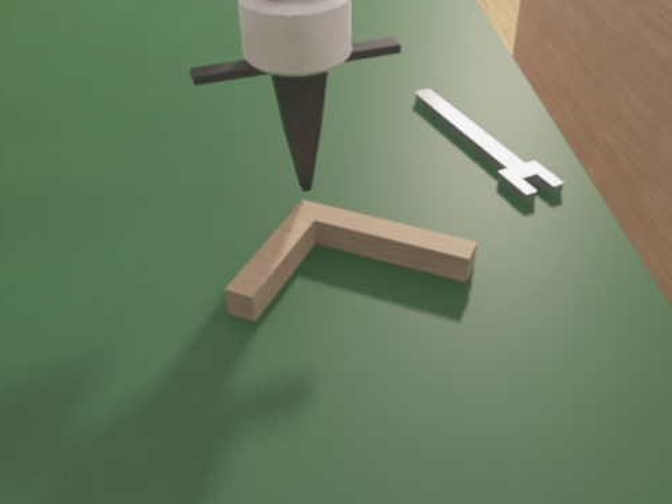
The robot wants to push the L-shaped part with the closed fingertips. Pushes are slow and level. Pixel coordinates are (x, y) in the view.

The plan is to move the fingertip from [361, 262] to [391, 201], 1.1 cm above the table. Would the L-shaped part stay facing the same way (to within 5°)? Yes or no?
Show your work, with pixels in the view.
In the view, it goes mostly up.
The center of mass is at [338, 249].
The push's line passes right of the center of mass.
Pushing up, right of the center of mass, turns it counterclockwise.
Answer: No
